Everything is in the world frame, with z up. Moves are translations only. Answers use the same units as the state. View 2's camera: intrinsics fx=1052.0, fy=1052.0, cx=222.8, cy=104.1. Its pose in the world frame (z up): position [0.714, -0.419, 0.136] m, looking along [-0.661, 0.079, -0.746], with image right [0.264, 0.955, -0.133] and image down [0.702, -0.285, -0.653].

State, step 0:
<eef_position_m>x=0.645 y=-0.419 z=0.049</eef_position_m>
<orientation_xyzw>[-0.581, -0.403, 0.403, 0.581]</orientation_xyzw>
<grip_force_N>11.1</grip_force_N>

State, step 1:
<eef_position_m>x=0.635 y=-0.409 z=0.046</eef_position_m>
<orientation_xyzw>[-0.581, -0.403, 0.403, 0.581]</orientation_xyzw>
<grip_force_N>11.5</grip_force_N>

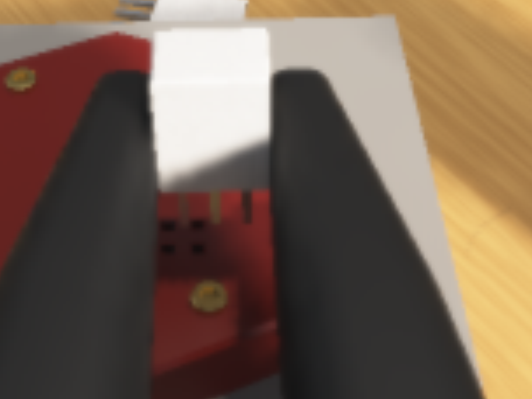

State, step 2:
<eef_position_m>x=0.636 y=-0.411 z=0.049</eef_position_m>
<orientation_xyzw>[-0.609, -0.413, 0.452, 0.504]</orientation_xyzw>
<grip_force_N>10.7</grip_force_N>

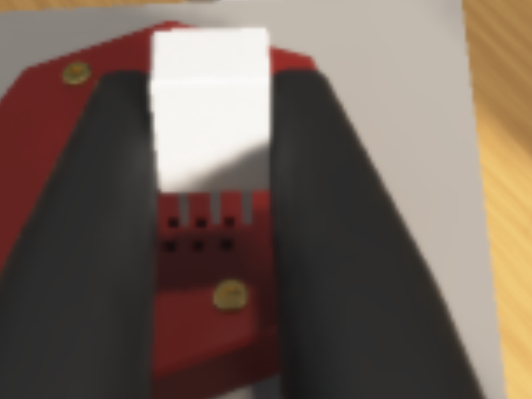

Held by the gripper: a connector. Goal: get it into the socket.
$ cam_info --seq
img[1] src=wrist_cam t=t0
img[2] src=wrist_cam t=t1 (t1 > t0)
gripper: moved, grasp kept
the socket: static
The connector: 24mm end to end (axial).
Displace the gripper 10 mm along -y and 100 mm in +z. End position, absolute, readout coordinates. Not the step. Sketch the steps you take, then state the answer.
Now at x=0.636 y=-0.411 z=0.049
Move by x=0.000 y=-0.010 z=0.100
x: 0.636 + 0.000 = 0.636
y: -0.411 - 0.010 = -0.421
z: 0.049 + 0.100 = 0.149
Final answer: x=0.636 y=-0.421 z=0.149
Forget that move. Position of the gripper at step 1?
x=0.635 y=-0.409 z=0.046
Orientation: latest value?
[-0.609, -0.413, 0.452, 0.504]
